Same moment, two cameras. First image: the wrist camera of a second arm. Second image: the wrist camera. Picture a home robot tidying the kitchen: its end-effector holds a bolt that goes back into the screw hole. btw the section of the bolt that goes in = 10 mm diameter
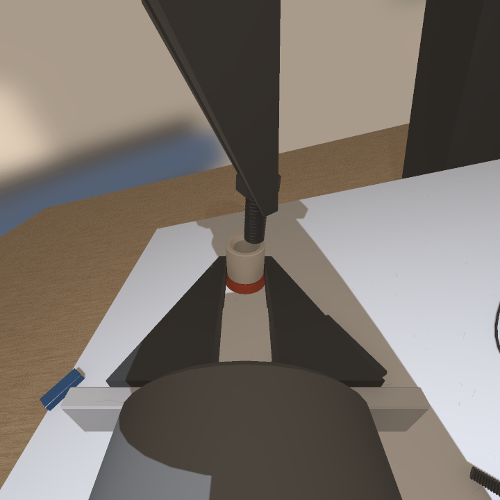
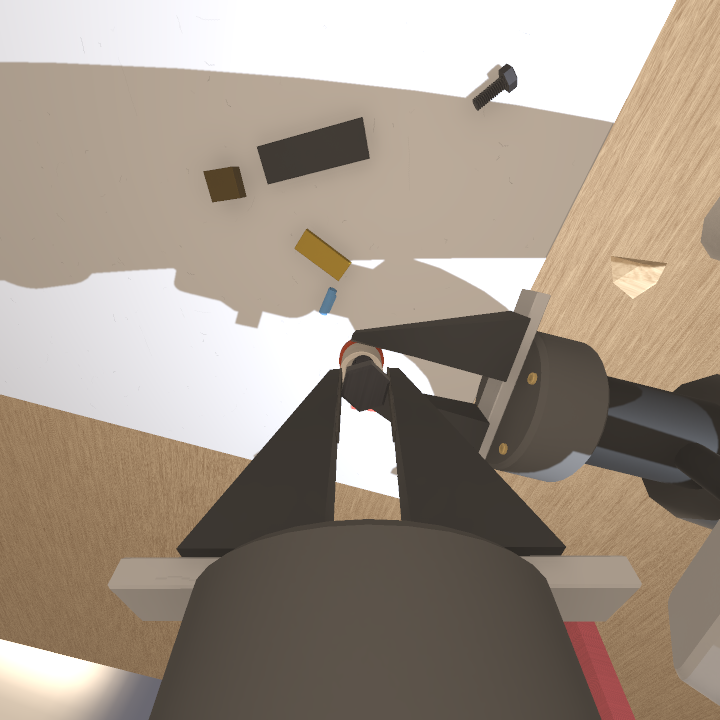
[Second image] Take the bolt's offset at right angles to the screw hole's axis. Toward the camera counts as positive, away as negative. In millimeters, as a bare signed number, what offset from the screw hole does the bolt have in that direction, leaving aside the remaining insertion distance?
4.1
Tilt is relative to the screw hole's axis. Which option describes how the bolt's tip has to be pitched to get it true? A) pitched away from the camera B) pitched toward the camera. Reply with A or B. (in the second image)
B
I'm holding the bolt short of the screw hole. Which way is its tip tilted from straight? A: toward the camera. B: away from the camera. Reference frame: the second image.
B
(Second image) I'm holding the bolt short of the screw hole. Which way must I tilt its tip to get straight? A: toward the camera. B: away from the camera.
A
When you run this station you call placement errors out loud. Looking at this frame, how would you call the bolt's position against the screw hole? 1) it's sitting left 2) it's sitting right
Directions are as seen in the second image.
2
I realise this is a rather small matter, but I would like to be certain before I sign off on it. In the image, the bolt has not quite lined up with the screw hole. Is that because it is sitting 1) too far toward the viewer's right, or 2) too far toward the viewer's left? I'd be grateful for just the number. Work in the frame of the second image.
1
